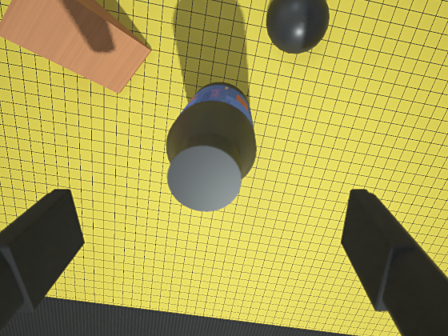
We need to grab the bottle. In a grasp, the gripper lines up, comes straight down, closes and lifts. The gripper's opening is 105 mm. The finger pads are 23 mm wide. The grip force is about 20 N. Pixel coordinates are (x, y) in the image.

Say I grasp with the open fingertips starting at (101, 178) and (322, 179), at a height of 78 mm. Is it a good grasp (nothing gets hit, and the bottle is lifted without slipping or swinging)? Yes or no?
Yes
